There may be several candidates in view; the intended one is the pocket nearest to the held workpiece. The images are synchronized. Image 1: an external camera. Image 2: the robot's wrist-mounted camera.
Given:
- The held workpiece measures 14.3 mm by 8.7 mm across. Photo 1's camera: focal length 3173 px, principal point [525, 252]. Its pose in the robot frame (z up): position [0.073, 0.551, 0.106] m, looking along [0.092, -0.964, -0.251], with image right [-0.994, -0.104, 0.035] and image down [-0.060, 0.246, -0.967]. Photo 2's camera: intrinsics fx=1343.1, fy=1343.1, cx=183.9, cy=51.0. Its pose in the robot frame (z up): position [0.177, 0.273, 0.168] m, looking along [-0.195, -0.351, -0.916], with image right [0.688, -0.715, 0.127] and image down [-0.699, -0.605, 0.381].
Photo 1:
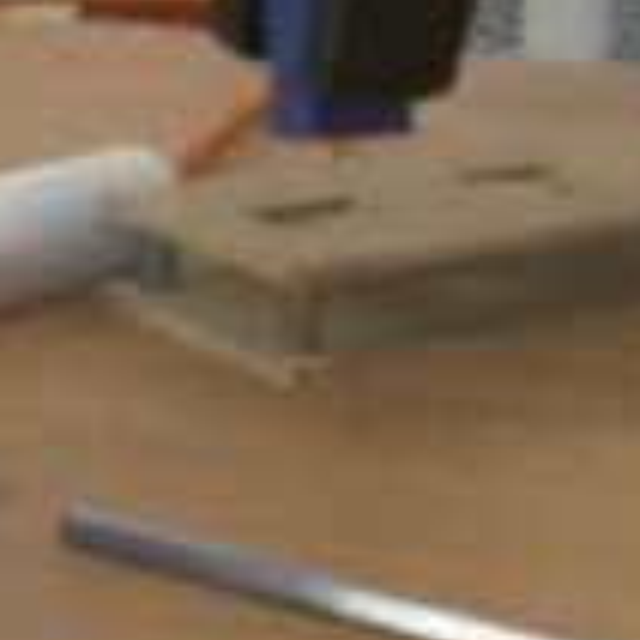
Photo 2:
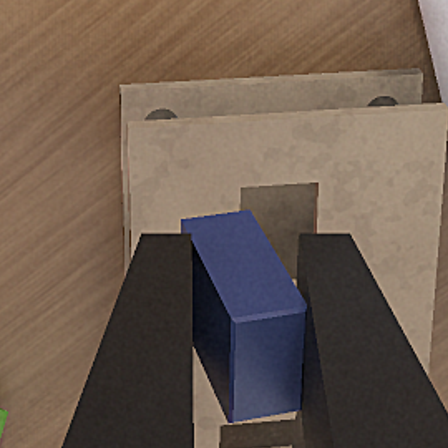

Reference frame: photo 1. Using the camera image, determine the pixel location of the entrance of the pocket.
[320, 213]
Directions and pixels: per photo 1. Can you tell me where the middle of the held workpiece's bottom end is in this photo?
[342, 137]
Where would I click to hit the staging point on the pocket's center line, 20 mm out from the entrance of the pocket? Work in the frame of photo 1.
[323, 48]
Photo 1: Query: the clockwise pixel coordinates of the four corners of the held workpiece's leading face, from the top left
[275, 138], [370, 131], [410, 135], [313, 142]
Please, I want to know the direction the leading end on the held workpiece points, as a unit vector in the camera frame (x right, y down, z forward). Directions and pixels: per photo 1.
[0.02, 0.99, 0.12]
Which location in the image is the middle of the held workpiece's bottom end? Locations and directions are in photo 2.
[213, 262]
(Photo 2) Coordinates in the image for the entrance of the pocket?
[278, 238]
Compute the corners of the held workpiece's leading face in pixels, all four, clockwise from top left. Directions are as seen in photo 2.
[183, 220], [245, 211], [242, 302], [182, 311]
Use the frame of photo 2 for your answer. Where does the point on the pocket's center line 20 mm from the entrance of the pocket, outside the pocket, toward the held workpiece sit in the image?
[310, 322]
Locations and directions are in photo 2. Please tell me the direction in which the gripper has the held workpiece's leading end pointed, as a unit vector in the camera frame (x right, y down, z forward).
[-0.26, -0.41, 0.87]
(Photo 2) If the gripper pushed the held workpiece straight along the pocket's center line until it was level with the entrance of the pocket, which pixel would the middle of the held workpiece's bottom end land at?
[200, 214]
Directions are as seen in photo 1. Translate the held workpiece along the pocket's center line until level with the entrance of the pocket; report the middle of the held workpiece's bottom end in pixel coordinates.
[340, 236]
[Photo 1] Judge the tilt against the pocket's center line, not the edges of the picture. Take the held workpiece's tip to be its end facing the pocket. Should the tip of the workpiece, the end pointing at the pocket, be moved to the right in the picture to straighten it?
No
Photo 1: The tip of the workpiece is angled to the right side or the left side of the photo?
It is angled to the right side.
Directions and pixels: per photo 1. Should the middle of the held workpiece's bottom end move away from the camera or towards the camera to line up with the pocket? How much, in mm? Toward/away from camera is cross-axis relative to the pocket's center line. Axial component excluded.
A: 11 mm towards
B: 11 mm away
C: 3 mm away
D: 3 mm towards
B
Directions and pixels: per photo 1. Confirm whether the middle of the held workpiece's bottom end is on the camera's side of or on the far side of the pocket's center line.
Camera's side
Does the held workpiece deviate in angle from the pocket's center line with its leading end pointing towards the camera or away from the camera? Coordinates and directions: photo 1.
Towards
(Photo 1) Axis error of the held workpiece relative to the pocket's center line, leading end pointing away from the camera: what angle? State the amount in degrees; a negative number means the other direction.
-8
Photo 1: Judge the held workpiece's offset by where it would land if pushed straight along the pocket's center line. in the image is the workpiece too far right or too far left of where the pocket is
too far right
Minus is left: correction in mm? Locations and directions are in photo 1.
-2 mm
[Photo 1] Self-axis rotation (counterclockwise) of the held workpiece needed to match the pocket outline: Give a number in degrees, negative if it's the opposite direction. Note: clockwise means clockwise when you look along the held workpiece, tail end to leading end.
0
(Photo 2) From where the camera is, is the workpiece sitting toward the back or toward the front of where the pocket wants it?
front
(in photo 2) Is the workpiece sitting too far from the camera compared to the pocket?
No
